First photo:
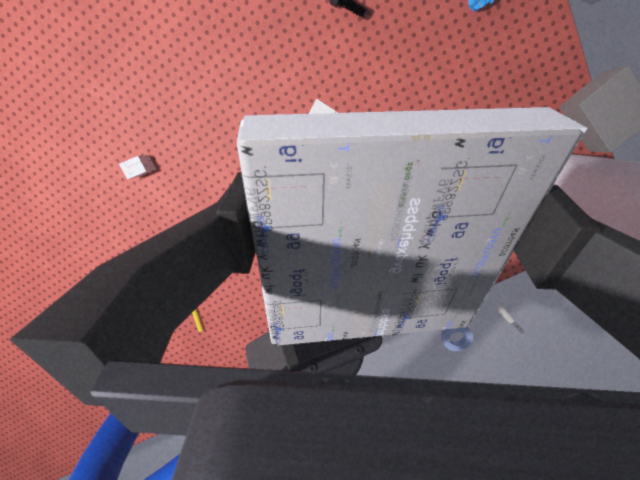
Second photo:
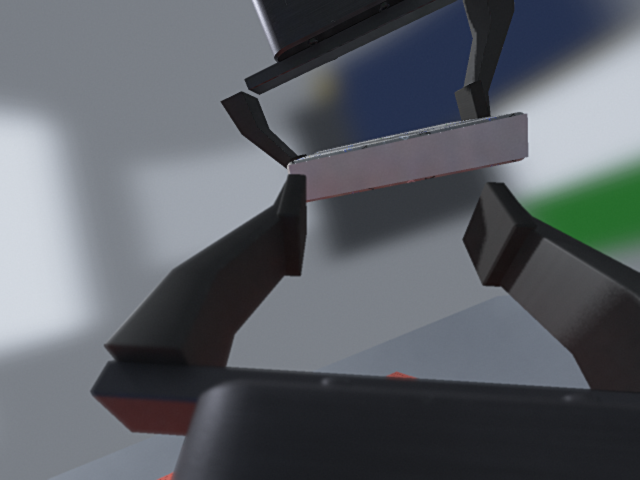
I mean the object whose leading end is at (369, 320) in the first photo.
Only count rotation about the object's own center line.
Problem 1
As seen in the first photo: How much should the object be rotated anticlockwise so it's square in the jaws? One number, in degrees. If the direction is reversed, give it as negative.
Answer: -10
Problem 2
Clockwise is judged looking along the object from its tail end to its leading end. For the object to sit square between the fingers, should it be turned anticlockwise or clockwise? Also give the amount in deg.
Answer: Clockwise, 10°
